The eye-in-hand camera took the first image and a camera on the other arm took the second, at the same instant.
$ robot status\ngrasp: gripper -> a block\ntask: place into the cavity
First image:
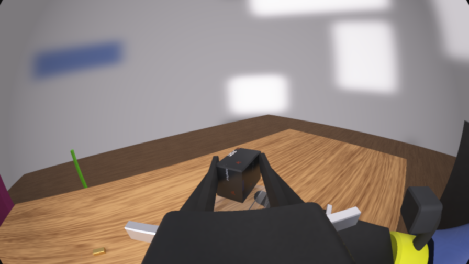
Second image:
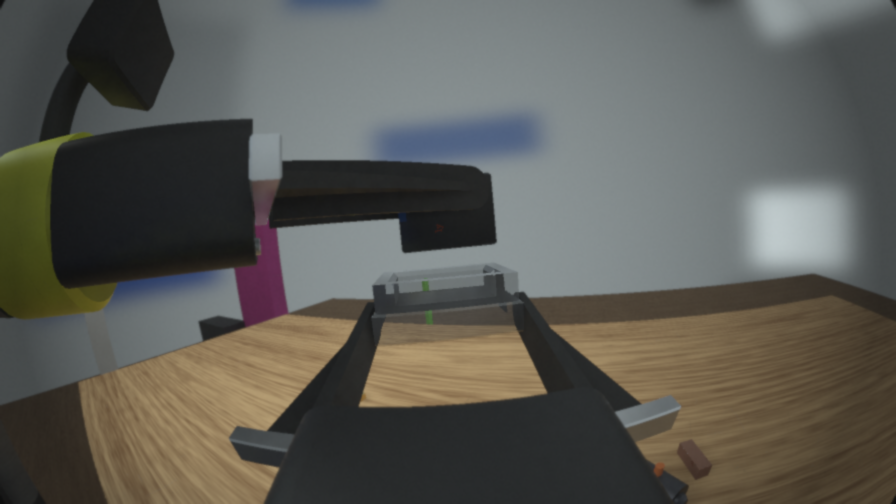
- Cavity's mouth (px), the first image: (238, 199)
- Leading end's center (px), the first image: (240, 187)
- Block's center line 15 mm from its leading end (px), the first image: (239, 172)
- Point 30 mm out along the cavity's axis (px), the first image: (236, 169)
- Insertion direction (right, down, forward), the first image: [0.07, 0.96, 0.26]
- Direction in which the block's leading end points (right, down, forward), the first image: [0.04, 0.96, 0.28]
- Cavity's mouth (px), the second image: (442, 272)
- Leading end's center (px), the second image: (447, 246)
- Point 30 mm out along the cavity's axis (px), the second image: (436, 203)
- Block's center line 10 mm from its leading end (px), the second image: (445, 223)
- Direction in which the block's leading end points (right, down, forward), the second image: [0.09, 0.99, 0.10]
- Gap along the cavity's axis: 11 mm
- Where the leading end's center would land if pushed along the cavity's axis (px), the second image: (449, 271)
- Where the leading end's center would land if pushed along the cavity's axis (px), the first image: (240, 197)
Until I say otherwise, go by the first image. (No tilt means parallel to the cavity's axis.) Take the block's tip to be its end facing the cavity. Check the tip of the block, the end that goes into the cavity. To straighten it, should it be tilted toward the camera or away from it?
Toward the camera
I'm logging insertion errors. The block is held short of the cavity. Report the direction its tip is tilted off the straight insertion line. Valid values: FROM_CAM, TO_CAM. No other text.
FROM_CAM
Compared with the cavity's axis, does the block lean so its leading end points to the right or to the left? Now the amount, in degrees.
1.3° left
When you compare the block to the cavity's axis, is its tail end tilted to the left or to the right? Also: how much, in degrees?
1.3° right
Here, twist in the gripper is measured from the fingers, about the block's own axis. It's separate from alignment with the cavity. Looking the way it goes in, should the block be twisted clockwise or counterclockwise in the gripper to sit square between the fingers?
It should be twisted counterclockwise in the gripper.
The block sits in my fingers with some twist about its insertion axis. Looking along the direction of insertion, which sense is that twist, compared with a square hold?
Clockwise
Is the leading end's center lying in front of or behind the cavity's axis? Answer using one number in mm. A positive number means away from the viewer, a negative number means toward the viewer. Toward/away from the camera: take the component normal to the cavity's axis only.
2
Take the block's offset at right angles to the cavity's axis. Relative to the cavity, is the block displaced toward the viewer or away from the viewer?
Away from the viewer
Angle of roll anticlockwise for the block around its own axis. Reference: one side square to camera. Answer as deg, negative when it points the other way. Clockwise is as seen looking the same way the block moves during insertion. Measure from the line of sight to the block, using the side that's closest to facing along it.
-27.5
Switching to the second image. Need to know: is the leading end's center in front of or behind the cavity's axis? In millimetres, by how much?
0 mm
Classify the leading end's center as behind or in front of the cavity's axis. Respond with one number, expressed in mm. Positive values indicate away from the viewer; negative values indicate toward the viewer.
0
